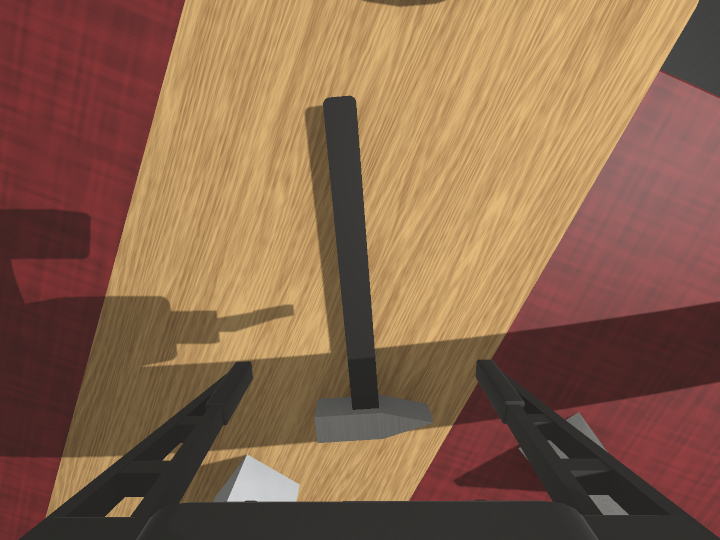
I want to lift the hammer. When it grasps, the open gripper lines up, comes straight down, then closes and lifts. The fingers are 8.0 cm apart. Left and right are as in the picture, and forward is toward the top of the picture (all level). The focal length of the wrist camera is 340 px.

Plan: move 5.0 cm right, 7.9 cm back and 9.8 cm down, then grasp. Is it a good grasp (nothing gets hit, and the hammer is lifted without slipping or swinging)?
No

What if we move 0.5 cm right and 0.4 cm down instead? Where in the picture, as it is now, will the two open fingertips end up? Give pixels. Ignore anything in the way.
[269, 364] and [484, 362]

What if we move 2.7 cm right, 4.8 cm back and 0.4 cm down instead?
[332, 473] and [530, 472]
